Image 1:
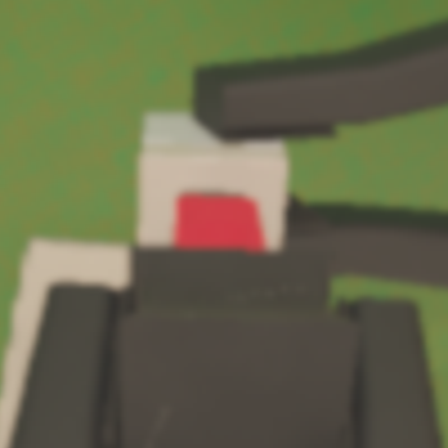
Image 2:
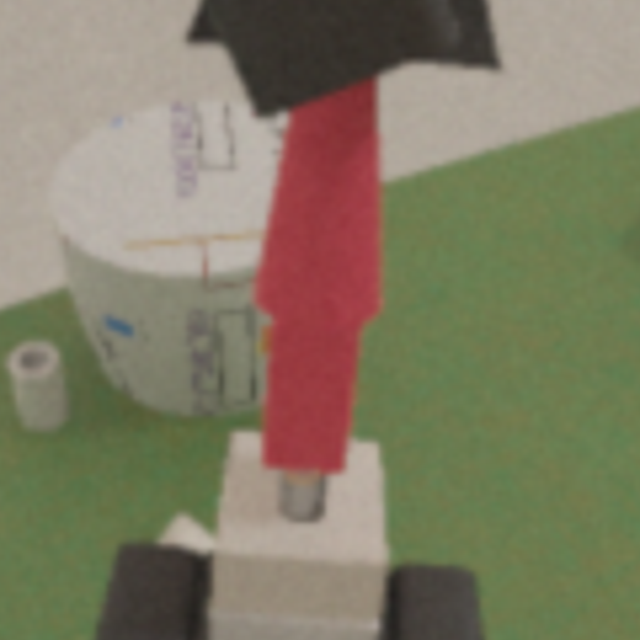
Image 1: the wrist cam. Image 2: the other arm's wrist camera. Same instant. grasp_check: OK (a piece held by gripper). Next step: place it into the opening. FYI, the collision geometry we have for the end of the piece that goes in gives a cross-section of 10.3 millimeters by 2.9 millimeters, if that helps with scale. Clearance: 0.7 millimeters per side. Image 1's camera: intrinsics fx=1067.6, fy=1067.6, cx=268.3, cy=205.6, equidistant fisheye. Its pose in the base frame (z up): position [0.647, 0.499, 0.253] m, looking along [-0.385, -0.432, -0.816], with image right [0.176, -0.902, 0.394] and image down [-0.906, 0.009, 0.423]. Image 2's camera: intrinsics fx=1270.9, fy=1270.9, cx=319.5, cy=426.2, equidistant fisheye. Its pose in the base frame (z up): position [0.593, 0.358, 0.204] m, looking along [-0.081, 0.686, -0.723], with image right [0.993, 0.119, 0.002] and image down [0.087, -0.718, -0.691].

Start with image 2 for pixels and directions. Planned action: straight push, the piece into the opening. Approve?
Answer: Yes. It's lined up and straight, so push it straight in.
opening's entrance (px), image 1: [212, 204]
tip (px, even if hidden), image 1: [214, 206]
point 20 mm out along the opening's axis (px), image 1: [216, 256]
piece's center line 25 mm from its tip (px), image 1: [221, 274]
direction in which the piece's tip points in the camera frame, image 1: [-0.08, -0.36, 0.93]
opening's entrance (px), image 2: [303, 490]
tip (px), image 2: [299, 490]
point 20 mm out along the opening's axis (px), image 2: [321, 291]
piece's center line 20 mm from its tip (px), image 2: [318, 291]
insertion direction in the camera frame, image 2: [-0.09, 0.89, 0.46]
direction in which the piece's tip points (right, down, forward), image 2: [-0.09, 0.88, 0.46]
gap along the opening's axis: 0.2 mm
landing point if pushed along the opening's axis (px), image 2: [299, 491]
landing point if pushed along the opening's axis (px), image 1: [214, 206]
